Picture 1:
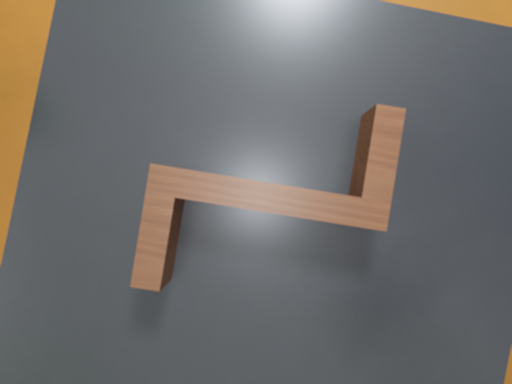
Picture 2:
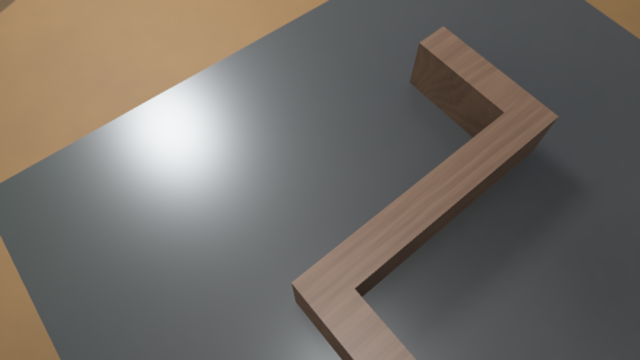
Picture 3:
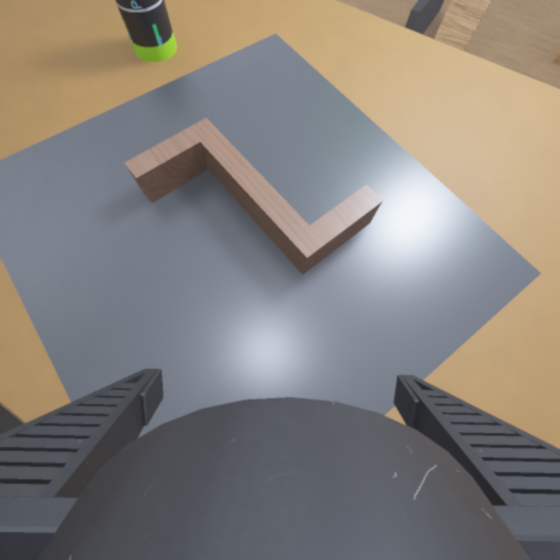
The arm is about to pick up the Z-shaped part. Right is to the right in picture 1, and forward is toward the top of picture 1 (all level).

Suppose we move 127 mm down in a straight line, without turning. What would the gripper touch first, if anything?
The table
